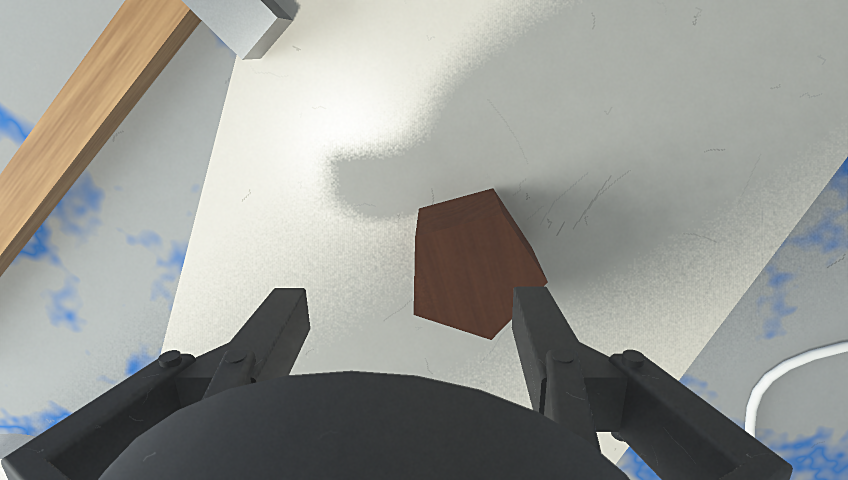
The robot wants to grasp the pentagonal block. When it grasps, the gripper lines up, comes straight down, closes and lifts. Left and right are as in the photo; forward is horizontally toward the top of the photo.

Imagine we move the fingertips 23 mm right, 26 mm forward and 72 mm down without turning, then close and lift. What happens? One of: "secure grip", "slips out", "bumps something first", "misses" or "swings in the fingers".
misses

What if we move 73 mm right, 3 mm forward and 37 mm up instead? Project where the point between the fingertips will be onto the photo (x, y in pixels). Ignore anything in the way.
(722, 385)

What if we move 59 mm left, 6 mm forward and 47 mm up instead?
(117, 388)
